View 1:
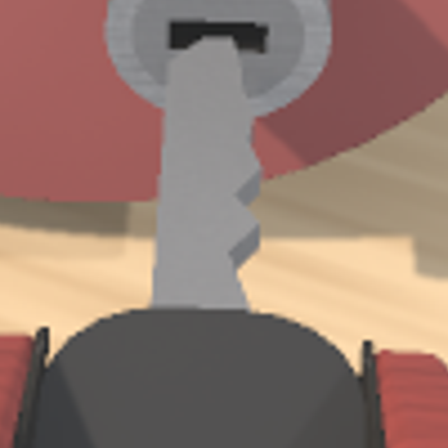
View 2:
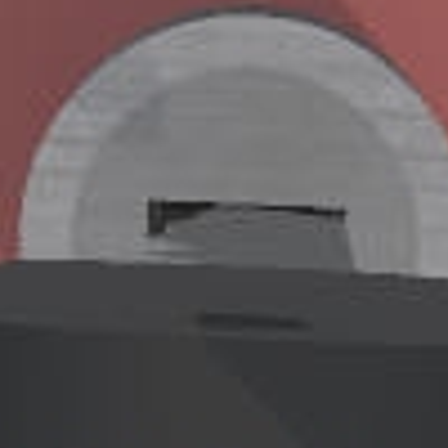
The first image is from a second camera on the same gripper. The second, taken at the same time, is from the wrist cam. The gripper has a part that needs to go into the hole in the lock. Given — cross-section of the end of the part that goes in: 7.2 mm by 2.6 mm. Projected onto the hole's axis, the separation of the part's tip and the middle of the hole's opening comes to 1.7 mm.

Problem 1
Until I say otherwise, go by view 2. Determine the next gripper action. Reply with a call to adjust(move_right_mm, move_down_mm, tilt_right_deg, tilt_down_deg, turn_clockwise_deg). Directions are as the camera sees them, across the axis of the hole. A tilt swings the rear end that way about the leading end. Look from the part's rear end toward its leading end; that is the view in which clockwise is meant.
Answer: adjust(0.0, 0.1, 0, 0, 0)
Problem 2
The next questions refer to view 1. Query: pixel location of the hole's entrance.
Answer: (218, 36)
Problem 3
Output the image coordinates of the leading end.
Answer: (218, 51)
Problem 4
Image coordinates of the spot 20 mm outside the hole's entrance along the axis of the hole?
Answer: (209, 216)
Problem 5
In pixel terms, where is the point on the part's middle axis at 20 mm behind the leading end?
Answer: (209, 235)
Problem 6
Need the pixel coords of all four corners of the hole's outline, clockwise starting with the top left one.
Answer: (169, 19), (268, 23), (266, 53), (168, 48)
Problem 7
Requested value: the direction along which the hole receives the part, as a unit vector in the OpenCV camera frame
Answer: [0.02, -0.73, 0.68]
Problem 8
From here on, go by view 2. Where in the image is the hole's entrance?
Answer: (245, 241)
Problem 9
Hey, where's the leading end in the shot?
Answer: (244, 242)
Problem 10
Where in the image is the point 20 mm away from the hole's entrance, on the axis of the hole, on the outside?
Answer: (243, 295)
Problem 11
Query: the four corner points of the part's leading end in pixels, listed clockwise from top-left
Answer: (216, 207), (274, 210), (271, 277), (213, 275)
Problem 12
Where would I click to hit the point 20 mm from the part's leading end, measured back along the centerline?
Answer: (241, 295)
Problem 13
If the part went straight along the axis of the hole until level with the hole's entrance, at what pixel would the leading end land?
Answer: (244, 238)
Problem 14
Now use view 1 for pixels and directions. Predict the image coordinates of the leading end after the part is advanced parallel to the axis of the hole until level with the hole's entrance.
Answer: (218, 37)
